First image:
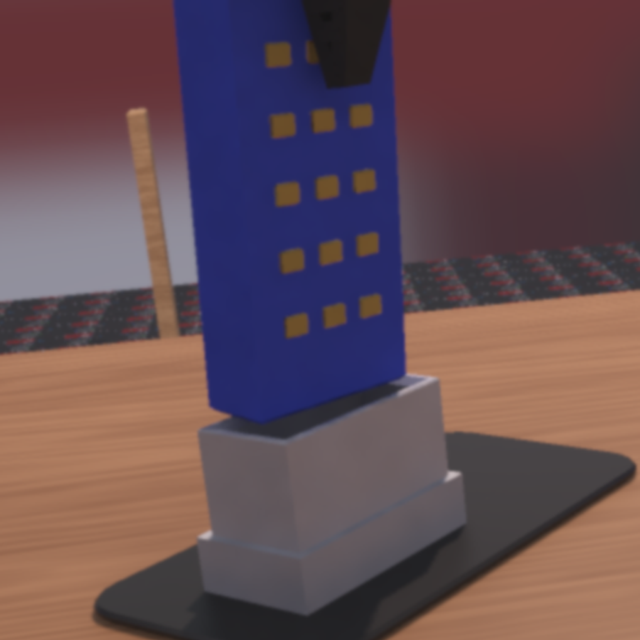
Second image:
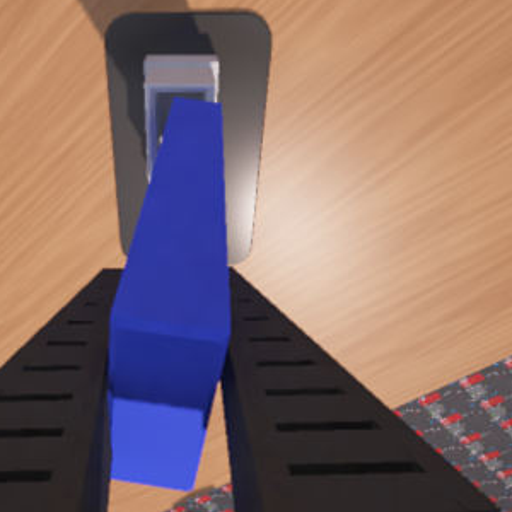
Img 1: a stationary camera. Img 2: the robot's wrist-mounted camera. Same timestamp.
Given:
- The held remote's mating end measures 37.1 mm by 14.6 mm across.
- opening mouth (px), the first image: (323, 401)
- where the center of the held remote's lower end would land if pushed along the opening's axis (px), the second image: (190, 152)
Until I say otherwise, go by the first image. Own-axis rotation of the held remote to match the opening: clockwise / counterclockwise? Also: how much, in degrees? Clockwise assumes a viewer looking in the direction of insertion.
6.0° counterclockwise
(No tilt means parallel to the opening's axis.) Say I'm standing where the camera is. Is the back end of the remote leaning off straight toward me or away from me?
Toward
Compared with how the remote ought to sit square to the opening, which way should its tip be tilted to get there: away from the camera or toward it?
Toward it
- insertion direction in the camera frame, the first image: [0.05, 0.96, 0.29]
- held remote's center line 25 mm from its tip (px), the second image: (185, 192)
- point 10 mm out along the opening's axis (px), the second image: (179, 163)
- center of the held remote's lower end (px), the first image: (311, 394)
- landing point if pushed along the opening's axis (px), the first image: (312, 398)
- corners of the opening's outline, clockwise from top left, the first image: (220, 426), (357, 372), (418, 379), (284, 436)
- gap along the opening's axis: 0.8 mm
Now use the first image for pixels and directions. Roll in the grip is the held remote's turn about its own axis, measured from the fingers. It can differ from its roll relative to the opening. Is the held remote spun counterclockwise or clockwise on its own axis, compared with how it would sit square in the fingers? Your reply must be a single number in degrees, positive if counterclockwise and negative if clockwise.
-5.9
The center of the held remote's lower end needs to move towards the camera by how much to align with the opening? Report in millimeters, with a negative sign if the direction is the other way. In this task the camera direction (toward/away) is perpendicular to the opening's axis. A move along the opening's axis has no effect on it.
3.0
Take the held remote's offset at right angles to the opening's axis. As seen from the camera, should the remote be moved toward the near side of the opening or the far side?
near
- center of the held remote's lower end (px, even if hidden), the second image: (190, 153)
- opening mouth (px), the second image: (179, 150)
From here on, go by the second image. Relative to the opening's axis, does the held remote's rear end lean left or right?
left
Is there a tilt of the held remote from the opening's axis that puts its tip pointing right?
yes
